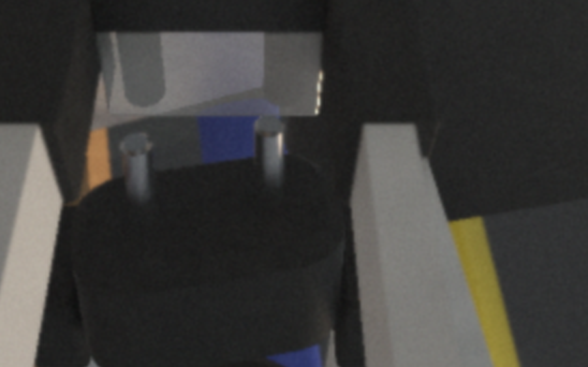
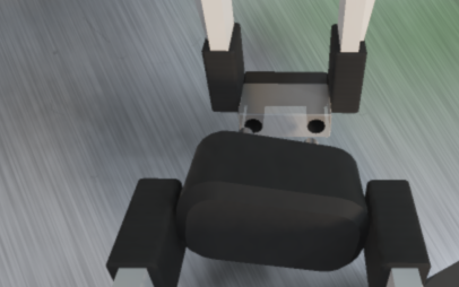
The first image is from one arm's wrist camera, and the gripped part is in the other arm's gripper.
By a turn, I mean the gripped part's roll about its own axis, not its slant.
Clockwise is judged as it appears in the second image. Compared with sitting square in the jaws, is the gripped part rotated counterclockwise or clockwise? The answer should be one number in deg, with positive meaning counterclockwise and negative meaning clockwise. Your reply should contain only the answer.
-10.1

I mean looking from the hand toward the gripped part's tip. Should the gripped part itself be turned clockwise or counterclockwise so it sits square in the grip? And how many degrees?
counterclockwise, 10.1°

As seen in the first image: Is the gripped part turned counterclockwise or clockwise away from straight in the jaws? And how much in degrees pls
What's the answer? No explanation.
counterclockwise, 10.1°

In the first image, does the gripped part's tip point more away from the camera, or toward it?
toward
